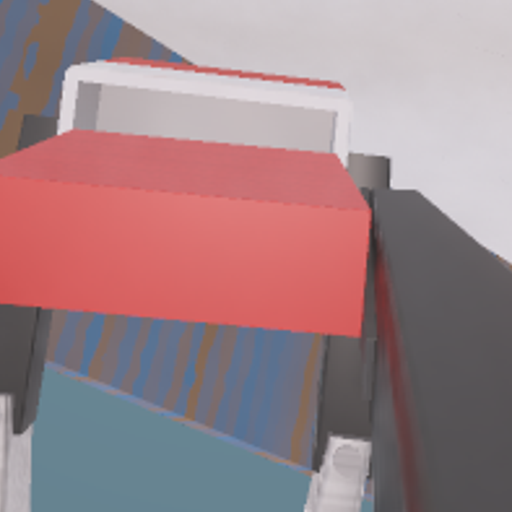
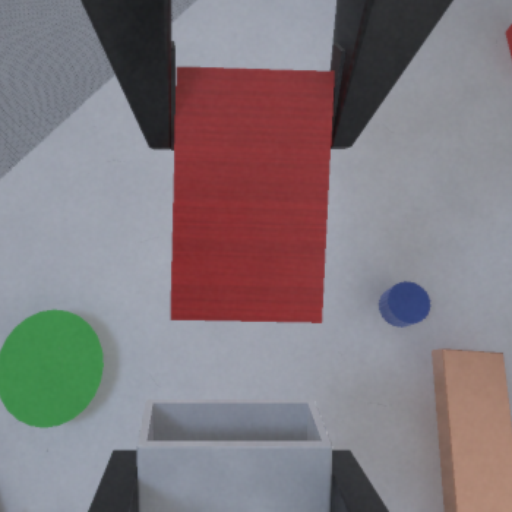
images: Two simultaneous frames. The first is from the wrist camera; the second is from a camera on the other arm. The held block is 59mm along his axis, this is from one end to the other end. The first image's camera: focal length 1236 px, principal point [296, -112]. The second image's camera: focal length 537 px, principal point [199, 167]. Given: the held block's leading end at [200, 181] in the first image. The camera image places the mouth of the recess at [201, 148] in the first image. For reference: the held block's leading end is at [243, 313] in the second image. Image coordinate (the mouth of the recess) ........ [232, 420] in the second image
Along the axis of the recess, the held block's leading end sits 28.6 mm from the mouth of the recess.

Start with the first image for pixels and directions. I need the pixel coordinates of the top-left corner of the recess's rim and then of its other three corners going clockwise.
[78, 80], [337, 111], [326, 217], [64, 186]
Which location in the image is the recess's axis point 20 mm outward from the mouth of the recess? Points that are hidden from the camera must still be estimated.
[189, 162]
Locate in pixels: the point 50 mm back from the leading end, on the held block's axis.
[171, 239]
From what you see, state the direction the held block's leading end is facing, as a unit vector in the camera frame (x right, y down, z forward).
[-0.02, 0.13, 0.99]
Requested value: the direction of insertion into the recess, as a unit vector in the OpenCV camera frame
[0.01, 0.11, 0.99]
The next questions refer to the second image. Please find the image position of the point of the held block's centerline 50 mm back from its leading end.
[251, 107]
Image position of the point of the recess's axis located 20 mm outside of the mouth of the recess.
[232, 344]
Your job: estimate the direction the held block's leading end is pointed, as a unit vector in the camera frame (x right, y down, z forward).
[-0.03, 1.00, 0.08]
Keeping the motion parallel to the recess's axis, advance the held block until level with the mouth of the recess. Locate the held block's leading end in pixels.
[243, 423]
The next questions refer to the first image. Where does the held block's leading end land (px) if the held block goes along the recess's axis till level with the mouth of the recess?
[216, 158]
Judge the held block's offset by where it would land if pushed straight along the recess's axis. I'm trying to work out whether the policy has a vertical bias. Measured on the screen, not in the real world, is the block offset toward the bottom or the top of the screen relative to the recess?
Bottom
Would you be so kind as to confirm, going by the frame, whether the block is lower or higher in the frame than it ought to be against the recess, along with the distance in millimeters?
Lower, 1.6 mm
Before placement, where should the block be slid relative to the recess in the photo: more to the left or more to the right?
It should be slid more to the left.
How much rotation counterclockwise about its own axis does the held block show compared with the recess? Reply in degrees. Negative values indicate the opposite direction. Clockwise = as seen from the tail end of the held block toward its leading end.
1
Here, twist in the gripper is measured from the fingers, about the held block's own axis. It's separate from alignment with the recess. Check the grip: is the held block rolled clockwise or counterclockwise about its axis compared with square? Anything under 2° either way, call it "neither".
Clockwise
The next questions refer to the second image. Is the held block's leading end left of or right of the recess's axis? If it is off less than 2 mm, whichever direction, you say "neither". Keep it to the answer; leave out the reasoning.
Right
